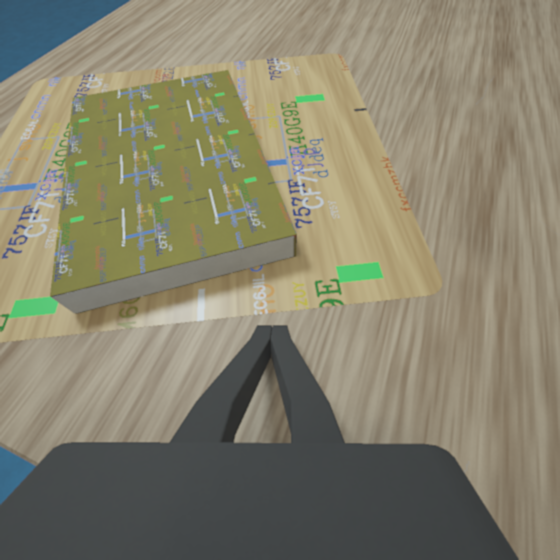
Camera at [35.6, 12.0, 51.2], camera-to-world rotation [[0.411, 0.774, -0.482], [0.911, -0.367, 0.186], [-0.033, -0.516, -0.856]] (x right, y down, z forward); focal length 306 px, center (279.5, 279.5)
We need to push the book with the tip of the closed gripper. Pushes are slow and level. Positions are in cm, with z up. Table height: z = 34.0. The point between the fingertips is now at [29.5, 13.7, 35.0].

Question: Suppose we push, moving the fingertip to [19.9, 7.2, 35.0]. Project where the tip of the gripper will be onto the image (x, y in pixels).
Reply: [126, 250]

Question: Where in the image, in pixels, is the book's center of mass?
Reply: [168, 165]

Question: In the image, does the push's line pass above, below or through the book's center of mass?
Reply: Below it

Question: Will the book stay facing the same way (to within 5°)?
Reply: No
